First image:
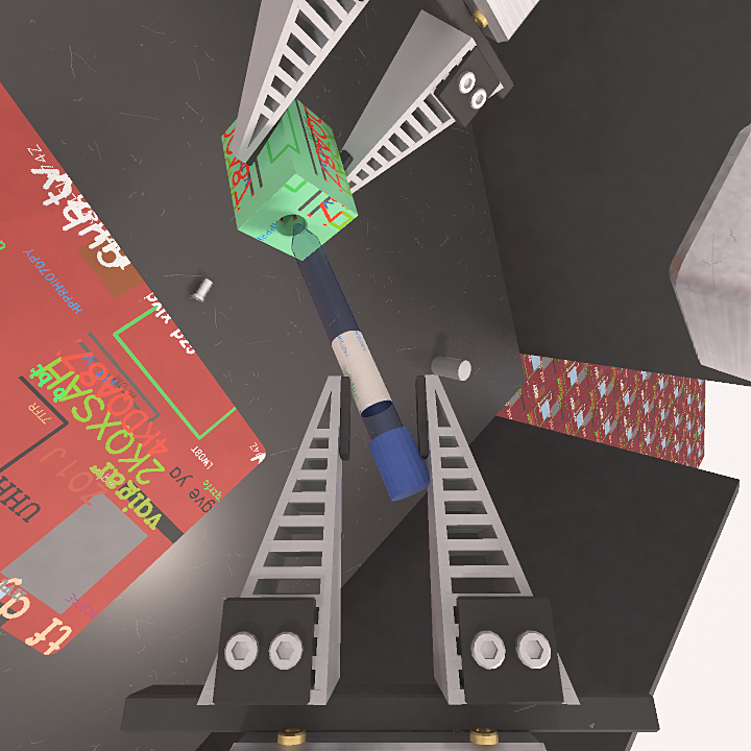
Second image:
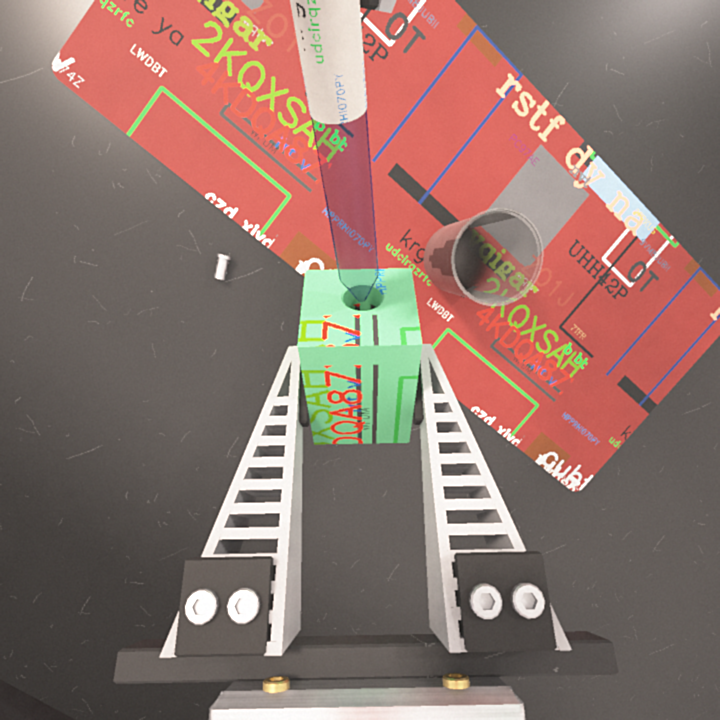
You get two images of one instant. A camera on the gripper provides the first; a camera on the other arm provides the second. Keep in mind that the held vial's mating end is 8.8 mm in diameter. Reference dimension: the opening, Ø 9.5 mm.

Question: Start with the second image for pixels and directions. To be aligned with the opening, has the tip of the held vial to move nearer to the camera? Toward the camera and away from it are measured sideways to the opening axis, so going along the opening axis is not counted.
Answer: No
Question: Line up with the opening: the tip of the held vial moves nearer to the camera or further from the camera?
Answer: Further
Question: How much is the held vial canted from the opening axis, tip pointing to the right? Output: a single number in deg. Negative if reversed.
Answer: 4
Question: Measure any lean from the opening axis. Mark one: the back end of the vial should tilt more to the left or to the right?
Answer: right
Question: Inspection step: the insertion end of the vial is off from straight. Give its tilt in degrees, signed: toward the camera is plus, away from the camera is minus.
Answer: -7°
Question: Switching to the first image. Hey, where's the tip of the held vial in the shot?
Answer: (297, 225)
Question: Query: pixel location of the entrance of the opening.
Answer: (291, 226)
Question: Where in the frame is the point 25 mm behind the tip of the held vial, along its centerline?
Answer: (324, 288)
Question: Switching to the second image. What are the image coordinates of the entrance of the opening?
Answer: (362, 296)
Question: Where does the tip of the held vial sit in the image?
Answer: (361, 298)
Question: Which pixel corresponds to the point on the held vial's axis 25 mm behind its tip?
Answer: (350, 208)
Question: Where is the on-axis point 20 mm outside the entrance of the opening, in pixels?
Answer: (361, 221)
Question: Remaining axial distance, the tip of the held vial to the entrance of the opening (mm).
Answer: 1 mm
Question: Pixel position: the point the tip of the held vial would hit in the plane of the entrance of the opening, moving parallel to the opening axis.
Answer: (361, 302)
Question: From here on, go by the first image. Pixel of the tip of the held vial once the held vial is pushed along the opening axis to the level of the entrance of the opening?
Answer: (296, 223)
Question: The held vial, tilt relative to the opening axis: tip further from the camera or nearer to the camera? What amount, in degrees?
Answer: Further, 1°
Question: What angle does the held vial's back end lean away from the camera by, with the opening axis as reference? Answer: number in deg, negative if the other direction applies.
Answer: -1
